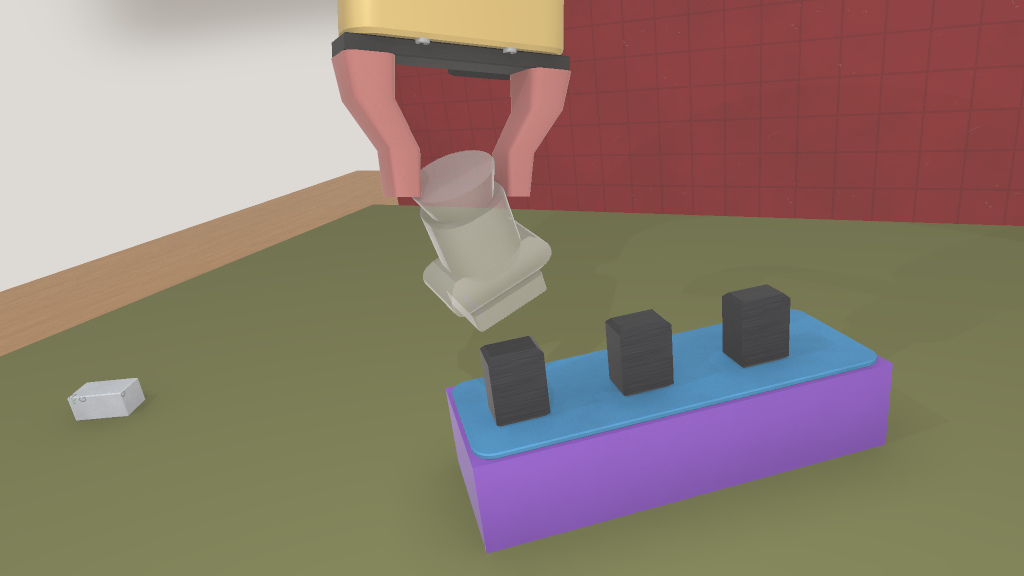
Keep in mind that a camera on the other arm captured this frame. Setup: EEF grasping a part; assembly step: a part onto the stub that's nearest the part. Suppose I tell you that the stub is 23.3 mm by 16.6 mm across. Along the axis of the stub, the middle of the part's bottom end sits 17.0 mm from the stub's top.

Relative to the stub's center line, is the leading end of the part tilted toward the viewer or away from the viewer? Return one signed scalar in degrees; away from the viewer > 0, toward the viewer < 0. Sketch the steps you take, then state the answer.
If it were straight, the part would be seen about 69° from end-on
It's seen about 51° from end-on
Its rear end leans 69 - 51 = 18° toward the viewer, so its leading end points away from the viewer
Answer: 18

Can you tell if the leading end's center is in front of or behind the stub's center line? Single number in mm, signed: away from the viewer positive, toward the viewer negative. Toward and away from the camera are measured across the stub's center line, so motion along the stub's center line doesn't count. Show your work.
Leading end at (498, 296), stub at (510, 346)
Gap along the axis ≈ 17.0 mm
Pushed straight on, it lands at (503, 332)
Its miss has a component of 14.8 px away from the viewer
Scale that way ≈ 1.01 px/mm
Offset = 14.8 / 1.01 = 14.7 mm
Answer: 14.7

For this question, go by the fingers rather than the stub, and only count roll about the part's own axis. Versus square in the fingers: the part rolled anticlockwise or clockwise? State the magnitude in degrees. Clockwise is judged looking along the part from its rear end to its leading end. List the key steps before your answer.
Across its leading end, its midline runs from (465, 317) to (531, 275)
Square in the fingers, that would run from (463, 315) to (533, 277)
So it's rolled about 6° anticlockwise
Answer: 6° anticlockwise

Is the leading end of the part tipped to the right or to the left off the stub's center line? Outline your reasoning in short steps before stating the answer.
Leading end at (498, 296)
50 mm back along its center line: (461, 200)
If it were straight, that would be at (483, 180)
The difference has a component of 23.8 px to the left
At about 2.58 px/mm, that's 23.8 / 2.58 = 9.2 mm
Its rear end leans asin(9.2 / 50) = 11° that way, so its leading end points to the right
Answer: right

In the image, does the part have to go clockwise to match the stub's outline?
Yes.

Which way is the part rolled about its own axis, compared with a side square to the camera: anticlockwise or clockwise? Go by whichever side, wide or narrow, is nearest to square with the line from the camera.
anticlockwise
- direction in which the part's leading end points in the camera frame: [0.28, 0.73, 0.62]
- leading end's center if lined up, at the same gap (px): (505, 308)
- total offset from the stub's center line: 14.8 mm
